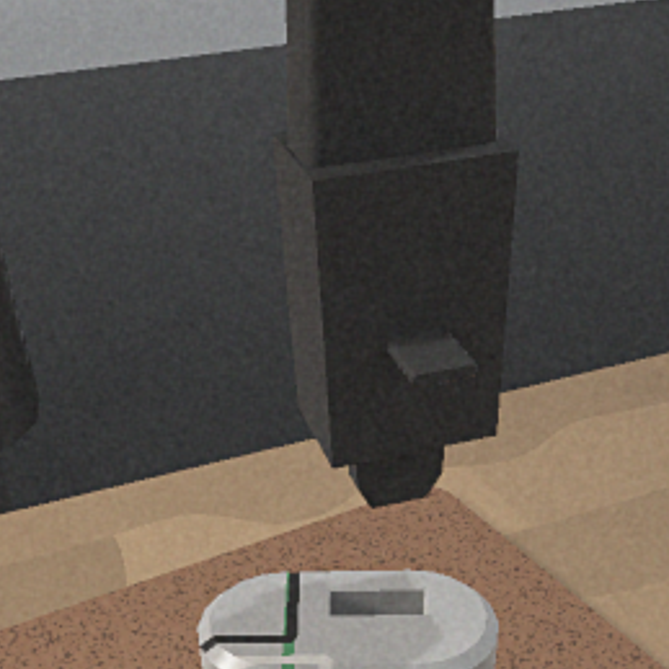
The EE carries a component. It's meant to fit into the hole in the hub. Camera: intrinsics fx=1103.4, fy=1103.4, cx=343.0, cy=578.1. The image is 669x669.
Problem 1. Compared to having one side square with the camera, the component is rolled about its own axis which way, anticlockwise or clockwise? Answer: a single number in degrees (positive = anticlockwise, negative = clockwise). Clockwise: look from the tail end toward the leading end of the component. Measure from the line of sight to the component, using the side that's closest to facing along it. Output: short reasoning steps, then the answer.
Across its leading end, its midline runs from [368, 503] to [423, 492]
Square to the camera, that would run from [367, 498] to [425, 497]
So it's rolled about 19° anticlockwise
Answer: 19

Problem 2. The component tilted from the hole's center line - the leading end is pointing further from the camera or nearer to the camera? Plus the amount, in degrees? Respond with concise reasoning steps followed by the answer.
Leading end at [396, 497]
30 mm back along its center line: [391, 101]
If it were straight, that would be at [402, 96]
The difference has a component of 4.3 px nearer to the camera
At about 4.16 px/mm, that's 4.3 / 4.16 = 1.0 mm
Its tail end leans asin(1.0 / 30) = 2° that way, so its leading end points further from the camera
Answer: Further, 2°

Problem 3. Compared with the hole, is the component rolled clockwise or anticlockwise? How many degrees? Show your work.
Across its leading end, its midline runs from [368, 503] to [423, 492]
Matched to the hole, that would run from [367, 498] to [425, 496]
So it's rolled about 17° anticlockwise
Answer: Anticlockwise, 17°

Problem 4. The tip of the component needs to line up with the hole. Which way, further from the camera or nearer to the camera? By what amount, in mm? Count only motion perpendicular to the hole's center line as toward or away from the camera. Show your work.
Leading end at [396, 497], hole at [378, 601]
Gap along the axis ≈ 9.7 mm
Pushed straight in, it lands at [394, 594]
Its miss has a component of 7.7 px further from the camera
Scale that way ≈ 7.35 px/mm
Offset = 7.7 / 7.35 = 1.0 mm
Answer: Nearer, 1.0 mm

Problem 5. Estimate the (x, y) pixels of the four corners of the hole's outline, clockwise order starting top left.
[330, 590], [424, 588], [427, 613], [330, 614]

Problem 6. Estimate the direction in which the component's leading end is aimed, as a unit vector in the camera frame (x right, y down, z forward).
[0.04, 0.77, 0.63]

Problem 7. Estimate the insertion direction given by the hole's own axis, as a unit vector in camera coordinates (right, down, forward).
[0.02, 0.80, 0.61]
